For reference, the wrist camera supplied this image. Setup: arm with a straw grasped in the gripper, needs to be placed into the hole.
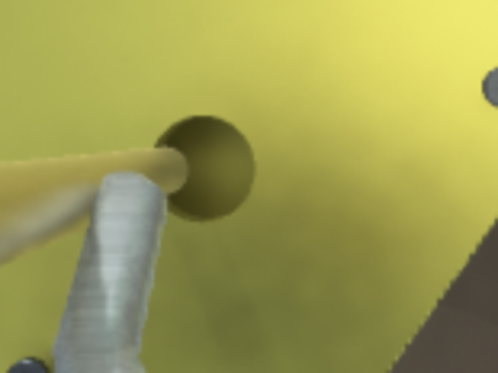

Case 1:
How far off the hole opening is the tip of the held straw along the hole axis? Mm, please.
Can't tell exactly when looking along the axis: about 0 to 6 mm. A look from the side would help.

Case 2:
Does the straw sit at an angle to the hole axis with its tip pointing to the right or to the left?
left
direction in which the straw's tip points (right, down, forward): [-0.05, 0.07, 1.00]
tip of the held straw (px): (164, 170)

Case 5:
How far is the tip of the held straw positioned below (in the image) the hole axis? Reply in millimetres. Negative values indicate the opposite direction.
0
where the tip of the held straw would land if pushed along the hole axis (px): (169, 169)
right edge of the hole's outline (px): (255, 168)
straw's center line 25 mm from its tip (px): (132, 178)
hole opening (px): (201, 168)

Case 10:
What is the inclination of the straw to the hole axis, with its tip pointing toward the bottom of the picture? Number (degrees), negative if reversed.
+1
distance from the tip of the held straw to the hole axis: 5 mm
